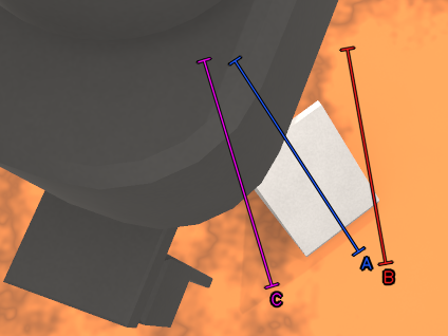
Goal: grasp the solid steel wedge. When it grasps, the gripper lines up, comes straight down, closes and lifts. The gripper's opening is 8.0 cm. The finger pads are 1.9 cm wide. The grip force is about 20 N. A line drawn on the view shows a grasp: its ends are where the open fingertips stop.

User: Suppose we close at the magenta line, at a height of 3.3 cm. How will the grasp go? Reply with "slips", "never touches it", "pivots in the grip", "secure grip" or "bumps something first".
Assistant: never touches it
